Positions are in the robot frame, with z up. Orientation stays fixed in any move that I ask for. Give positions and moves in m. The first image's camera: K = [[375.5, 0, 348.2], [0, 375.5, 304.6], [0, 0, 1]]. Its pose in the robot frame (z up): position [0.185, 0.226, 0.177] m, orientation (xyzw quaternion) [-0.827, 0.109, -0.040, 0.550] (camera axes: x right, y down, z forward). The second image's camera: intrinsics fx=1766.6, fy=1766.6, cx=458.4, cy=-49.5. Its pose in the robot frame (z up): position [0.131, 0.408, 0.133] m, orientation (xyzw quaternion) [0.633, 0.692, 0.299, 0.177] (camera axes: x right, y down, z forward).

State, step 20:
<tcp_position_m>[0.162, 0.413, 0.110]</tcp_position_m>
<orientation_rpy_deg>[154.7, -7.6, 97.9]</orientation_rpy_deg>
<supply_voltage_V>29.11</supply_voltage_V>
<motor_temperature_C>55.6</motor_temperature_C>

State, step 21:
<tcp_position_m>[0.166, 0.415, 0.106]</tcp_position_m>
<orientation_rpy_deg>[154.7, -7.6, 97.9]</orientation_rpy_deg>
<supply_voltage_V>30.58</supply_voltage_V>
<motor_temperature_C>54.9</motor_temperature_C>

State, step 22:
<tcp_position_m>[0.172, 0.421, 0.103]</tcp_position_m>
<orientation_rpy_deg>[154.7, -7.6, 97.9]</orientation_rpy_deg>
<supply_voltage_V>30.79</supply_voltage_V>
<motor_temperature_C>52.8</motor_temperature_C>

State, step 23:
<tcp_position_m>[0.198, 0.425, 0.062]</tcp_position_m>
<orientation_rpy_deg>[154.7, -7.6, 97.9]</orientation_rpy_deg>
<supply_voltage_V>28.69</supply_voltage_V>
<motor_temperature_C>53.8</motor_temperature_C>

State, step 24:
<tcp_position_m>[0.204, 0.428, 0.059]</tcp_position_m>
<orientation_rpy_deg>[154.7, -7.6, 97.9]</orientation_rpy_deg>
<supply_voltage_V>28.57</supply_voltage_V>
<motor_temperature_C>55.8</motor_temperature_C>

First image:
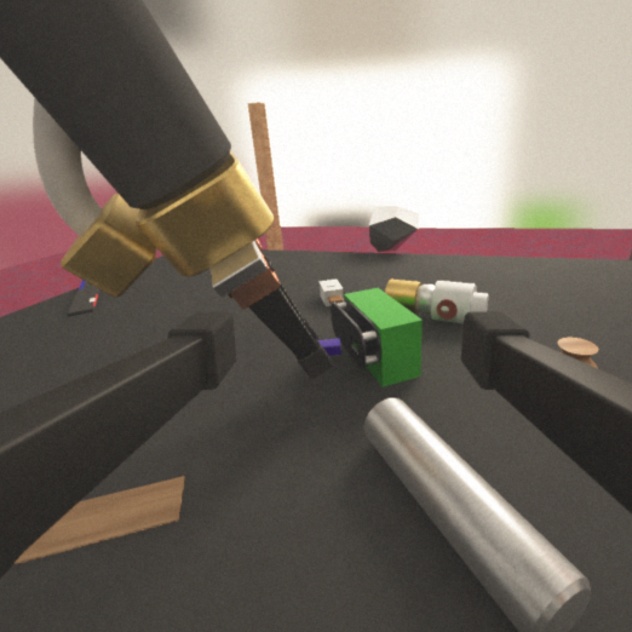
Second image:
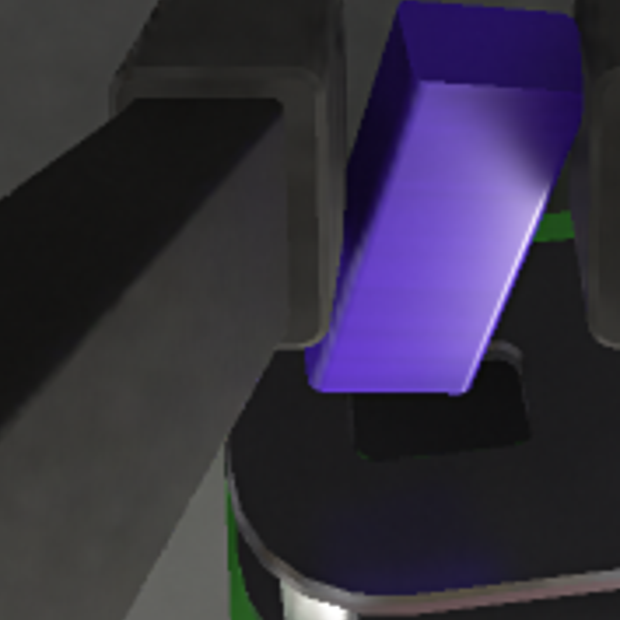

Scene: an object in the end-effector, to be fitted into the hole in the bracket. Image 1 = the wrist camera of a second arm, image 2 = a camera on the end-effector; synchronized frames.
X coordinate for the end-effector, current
0.204 m
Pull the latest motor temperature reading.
55.8 C
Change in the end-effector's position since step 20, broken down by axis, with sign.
[0.042, 0.015, -0.051]
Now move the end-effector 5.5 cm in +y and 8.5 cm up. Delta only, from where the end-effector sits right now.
[0.000, 0.055, 0.085]
